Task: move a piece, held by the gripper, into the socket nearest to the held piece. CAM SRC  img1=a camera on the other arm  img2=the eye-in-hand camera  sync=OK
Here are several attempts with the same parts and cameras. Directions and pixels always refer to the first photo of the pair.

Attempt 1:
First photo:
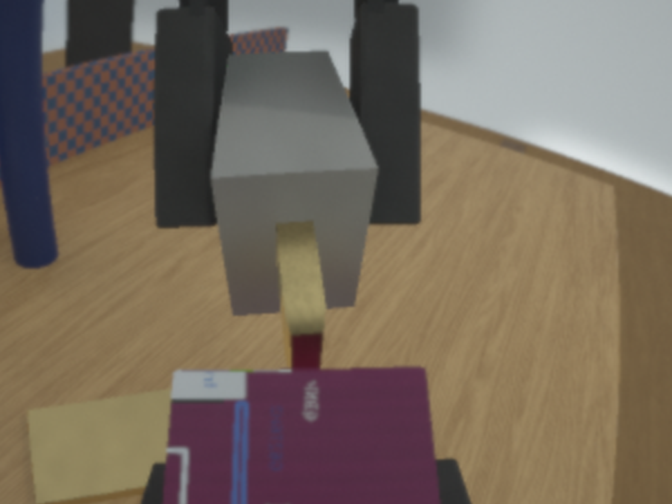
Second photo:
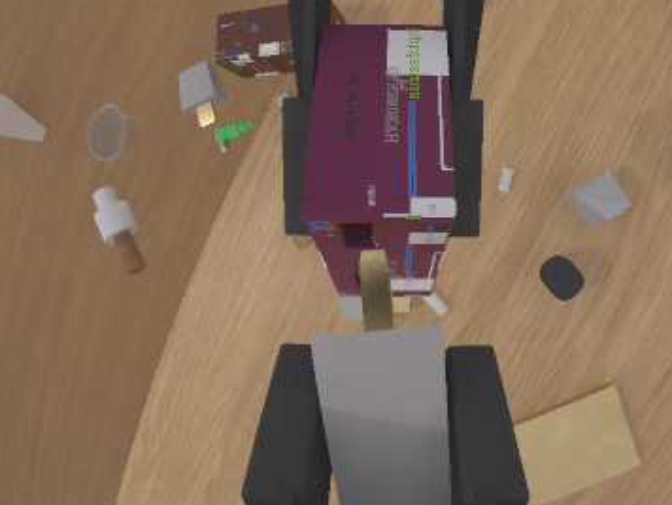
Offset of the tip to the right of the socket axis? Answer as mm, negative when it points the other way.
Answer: -4
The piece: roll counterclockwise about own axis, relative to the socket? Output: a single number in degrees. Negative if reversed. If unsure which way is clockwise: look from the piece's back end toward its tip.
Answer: 2
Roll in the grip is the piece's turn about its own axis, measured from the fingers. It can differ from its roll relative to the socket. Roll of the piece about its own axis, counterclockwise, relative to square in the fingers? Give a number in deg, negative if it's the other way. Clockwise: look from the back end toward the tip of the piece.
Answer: 2
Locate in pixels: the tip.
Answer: [306, 354]

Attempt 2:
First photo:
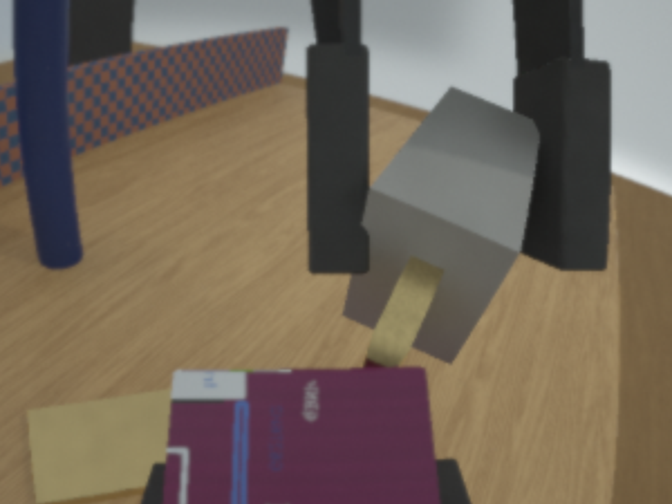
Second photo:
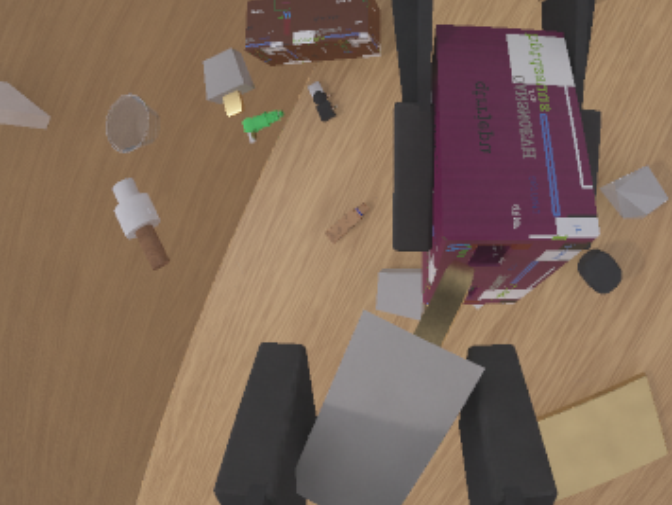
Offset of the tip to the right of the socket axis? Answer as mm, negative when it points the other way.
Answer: 6
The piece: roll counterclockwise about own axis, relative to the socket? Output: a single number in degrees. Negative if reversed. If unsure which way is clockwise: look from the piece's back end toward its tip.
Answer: 4
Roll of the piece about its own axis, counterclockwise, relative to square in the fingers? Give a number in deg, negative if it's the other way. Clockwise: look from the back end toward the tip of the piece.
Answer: 5
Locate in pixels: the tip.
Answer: [373, 381]

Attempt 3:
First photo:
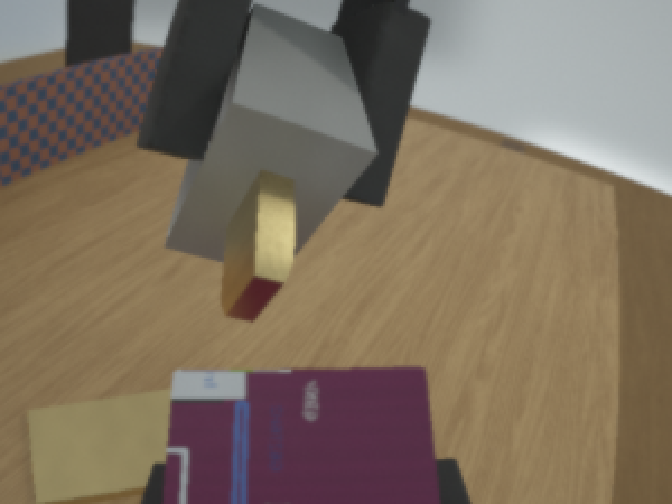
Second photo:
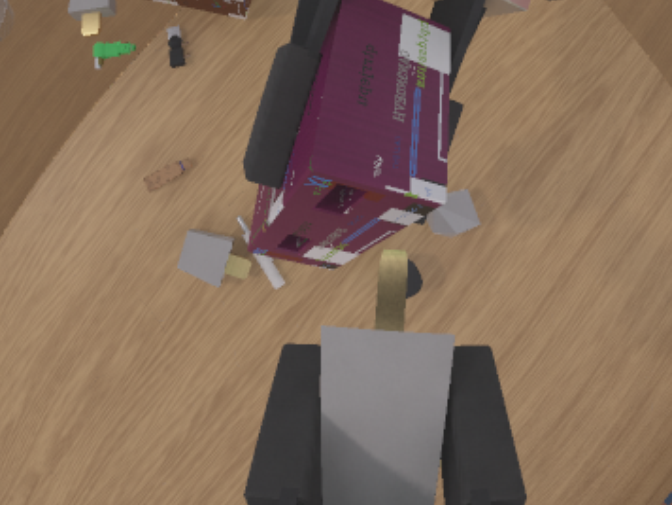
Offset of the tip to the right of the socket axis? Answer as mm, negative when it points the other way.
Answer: -12
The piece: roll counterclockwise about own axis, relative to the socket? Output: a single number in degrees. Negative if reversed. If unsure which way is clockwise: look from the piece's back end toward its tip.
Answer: 26
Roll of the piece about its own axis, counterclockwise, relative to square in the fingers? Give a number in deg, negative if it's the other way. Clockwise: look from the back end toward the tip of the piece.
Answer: 0
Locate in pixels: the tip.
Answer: [253, 300]

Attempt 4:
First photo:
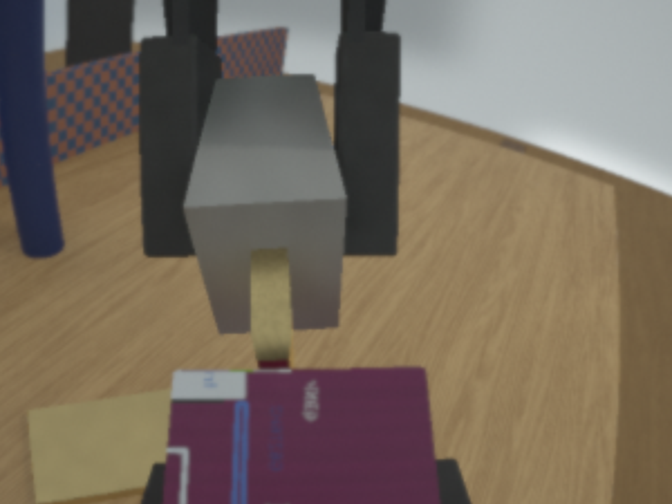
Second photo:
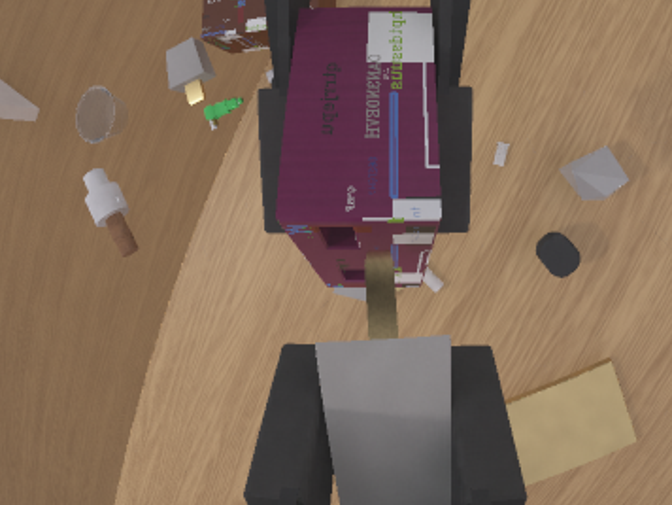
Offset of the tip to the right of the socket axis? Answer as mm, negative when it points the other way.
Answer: -9
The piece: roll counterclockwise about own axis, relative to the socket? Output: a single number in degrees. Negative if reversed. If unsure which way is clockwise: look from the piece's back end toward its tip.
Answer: 0
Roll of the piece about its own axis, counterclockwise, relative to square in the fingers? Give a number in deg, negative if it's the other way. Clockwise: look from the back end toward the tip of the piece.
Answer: 0
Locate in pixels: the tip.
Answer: [275, 378]
